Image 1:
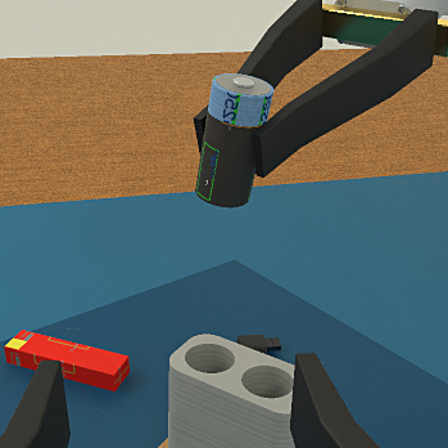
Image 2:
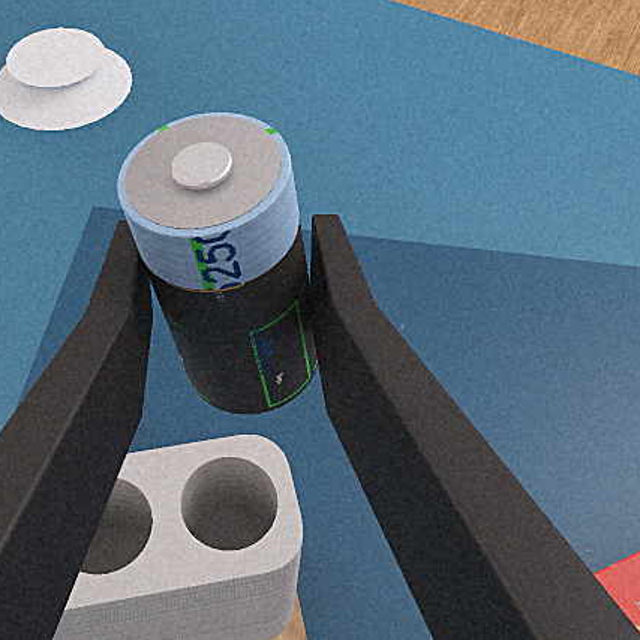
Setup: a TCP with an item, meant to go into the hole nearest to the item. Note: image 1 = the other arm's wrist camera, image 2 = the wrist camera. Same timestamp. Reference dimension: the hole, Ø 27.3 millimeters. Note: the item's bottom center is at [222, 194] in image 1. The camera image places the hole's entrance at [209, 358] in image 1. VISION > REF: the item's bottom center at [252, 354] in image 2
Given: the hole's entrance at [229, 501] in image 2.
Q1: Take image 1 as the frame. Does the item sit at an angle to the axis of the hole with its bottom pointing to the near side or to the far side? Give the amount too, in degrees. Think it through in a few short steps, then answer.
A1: If it were straight, the item would be seen about 69° from end-on
It's seen about 63° from end-on
Its tail end leans 69 - 63 = 6° to the near side, so its bottom points to the far side
Answer: 6° to the far side
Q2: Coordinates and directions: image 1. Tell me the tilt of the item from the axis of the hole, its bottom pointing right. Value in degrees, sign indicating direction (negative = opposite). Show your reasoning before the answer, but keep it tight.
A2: Bottom at [222, 194]
50 mm back along its center line: [243, 84]
If it were straight, that would be at [229, 79]
The difference has a component of 13.8 px right
At about 2.39 px/mm, that's 13.8 / 2.39 = 5.8 mm
Its tail end leans asin(5.8 / 50) = 7° that way, so its bottom points left
Answer: -7
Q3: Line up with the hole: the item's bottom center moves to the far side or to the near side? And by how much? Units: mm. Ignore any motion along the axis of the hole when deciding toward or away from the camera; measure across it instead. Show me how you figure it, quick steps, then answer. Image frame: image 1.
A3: Image 1: bottom at [222, 194], hole at [209, 358]
Image 2: bottom at [252, 354], hole at [229, 501]
Let g be the gap along the axis, d the offset away from image 1's camera, and s the offset to the right in image 1
s ≈ 0.8 mm
In image 1 it looks 77.1 mm out along the axis: 0.81 g + 0.59 d = 77.1
In image 2 it looks 26.6 mm out along the axis: 0.4 g - 0.74 d - 0.54 s = 26.6
Solving: g = 87.4 mm, d = 10.7 mm
Answer: 10.7 mm to the near side
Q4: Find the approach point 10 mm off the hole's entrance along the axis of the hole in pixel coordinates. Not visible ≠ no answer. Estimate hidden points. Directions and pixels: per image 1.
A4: [210, 342]
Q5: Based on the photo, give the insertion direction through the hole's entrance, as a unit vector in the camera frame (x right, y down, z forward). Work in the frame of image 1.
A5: [-0.03, 0.79, 0.61]
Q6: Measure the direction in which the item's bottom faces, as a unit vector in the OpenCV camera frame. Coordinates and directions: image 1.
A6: [-0.13, 0.72, 0.68]
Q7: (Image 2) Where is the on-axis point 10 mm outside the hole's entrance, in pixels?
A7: [228, 486]
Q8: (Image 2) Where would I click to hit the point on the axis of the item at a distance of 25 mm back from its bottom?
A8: [230, 274]
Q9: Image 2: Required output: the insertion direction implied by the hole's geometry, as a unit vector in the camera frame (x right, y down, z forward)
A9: [0.01, 0.66, 0.75]
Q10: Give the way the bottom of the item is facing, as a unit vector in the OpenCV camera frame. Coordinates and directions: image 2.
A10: [0.16, 0.65, 0.74]
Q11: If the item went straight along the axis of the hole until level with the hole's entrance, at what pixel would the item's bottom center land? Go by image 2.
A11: [251, 532]
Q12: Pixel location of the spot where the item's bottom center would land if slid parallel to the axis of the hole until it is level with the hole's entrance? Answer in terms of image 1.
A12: [212, 346]
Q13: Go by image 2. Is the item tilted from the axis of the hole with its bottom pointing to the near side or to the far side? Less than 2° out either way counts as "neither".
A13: neither
